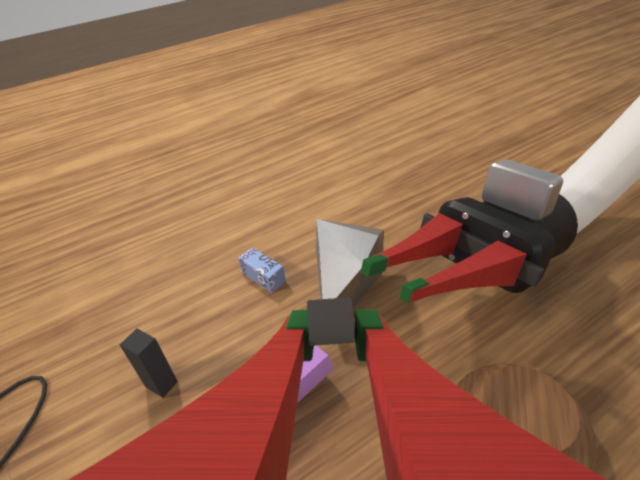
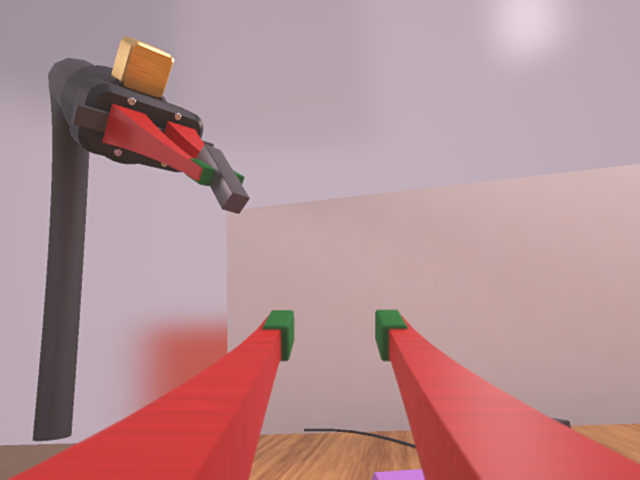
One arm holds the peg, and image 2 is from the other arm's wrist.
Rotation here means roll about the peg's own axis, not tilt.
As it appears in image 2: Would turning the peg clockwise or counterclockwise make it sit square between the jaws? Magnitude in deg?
counterclockwise, 4.0°
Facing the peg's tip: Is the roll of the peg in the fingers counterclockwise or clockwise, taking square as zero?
clockwise
